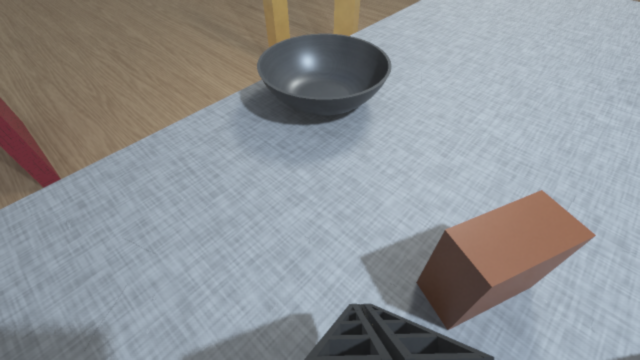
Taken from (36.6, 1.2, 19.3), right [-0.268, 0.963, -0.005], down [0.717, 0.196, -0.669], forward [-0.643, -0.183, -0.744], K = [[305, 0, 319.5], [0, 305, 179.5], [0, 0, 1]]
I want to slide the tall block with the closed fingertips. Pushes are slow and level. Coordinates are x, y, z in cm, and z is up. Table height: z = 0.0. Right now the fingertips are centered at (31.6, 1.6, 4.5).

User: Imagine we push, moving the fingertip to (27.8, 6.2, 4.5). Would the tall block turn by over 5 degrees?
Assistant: No.
